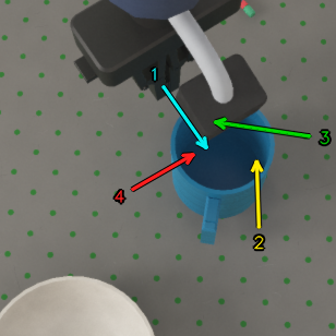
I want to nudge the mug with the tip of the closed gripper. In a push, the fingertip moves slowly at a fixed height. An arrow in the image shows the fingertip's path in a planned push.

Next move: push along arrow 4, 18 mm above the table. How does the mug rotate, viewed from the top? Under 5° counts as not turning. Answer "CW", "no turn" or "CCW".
CW
